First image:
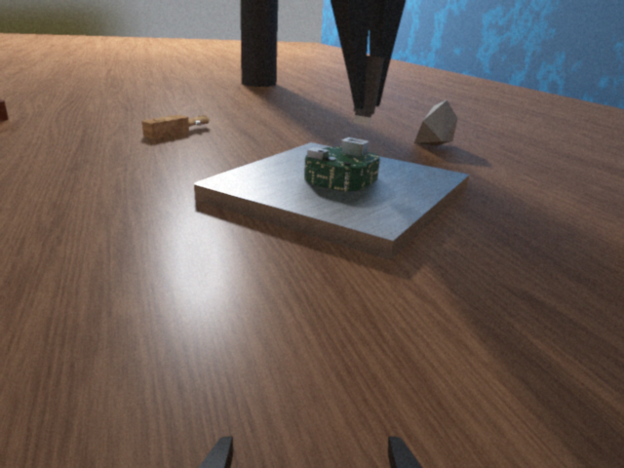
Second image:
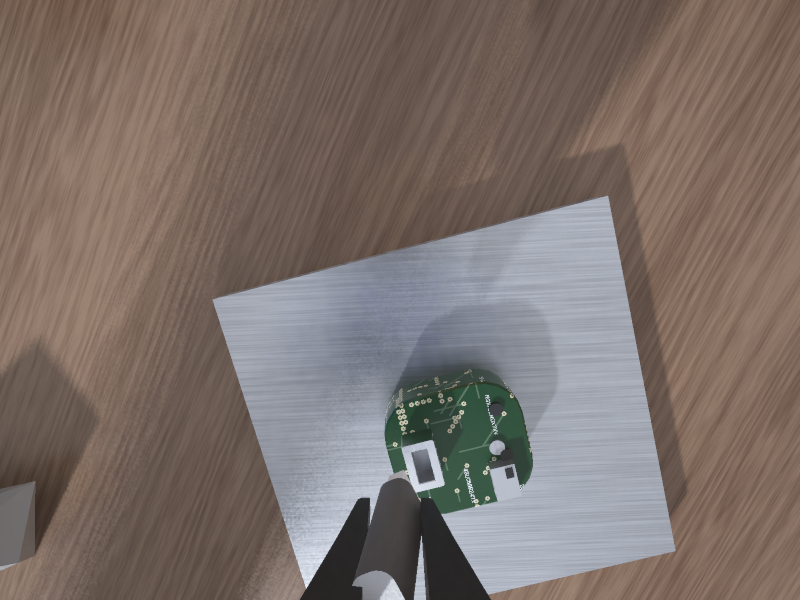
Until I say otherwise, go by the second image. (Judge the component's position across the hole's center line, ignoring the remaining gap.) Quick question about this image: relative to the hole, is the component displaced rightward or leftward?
It's displaced leftward.
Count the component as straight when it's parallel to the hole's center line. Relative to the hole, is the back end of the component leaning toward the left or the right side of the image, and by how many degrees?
Toward the left side, 7 degrees
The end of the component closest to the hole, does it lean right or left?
It leans right.
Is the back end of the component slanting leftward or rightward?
It slants leftward.
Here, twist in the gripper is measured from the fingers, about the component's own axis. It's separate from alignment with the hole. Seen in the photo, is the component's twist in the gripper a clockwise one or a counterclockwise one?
It's a counterclockwise twist.
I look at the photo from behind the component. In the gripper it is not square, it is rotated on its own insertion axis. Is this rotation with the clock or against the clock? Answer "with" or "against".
against
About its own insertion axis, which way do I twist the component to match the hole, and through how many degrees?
Clockwise, through 13 degrees.
